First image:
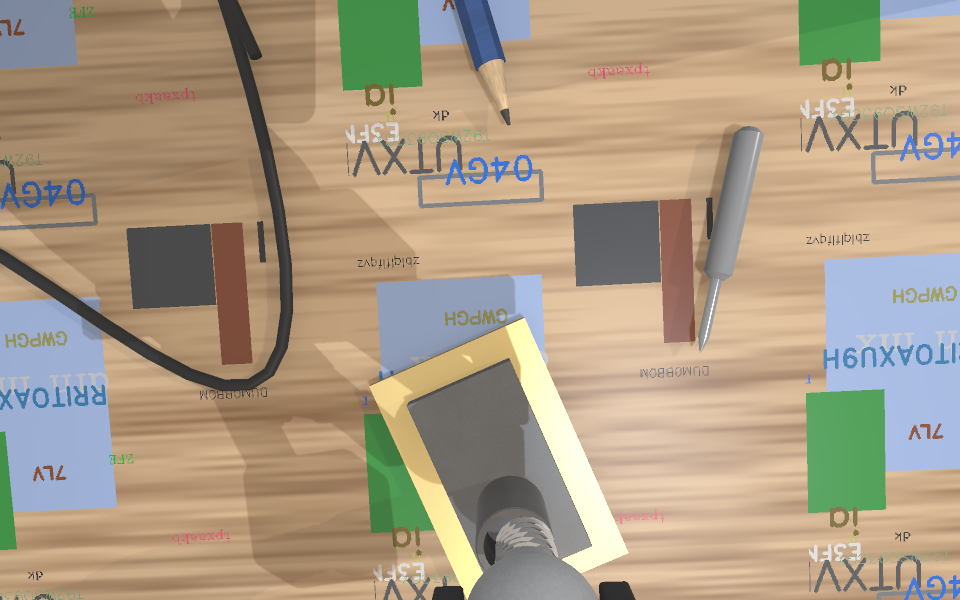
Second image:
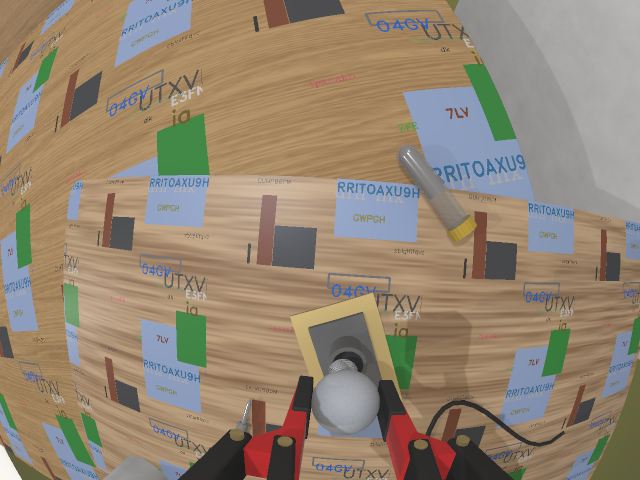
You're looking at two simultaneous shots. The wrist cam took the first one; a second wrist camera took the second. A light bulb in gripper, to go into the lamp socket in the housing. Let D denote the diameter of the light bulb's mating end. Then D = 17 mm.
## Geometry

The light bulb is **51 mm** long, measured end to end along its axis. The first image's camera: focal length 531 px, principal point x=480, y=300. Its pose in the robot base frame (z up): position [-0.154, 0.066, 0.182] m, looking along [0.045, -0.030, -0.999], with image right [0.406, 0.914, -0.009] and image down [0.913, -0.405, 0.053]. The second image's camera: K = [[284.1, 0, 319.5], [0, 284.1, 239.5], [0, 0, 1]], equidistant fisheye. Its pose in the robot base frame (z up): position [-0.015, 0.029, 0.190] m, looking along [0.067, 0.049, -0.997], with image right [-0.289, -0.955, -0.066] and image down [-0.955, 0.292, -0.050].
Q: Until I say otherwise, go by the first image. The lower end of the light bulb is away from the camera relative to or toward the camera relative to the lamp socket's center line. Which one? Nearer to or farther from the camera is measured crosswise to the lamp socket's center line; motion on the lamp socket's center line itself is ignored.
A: Toward

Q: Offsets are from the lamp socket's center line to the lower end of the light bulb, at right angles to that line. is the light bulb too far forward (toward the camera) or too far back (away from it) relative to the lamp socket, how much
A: too far forward, 2.2 mm

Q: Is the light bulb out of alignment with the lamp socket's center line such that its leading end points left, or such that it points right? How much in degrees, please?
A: 1 degree right

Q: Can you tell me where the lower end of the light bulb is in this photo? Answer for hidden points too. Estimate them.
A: x=525, y=544

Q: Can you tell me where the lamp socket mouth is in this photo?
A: x=515, y=546

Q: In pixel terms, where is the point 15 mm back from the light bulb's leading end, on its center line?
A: x=528, y=575

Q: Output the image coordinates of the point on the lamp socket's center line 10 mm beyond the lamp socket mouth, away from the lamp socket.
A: x=517, y=565

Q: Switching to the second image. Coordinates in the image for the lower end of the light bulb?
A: x=342, y=371

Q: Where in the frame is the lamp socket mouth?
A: x=347, y=365

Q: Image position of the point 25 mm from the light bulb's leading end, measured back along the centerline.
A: x=344, y=391

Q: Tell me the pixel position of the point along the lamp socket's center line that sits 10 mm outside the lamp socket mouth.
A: x=348, y=372

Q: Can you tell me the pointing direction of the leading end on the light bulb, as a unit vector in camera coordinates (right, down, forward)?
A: [0.04, 0.05, 1.00]

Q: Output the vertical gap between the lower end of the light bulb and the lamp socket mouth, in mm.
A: 3.7

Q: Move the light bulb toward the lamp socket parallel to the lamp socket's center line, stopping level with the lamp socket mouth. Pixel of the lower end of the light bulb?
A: x=342, y=369

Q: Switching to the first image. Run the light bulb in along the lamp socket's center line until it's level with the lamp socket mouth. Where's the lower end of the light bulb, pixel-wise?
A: x=524, y=537

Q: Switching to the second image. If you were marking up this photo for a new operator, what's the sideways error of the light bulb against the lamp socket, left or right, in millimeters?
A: Left, 3.0 mm
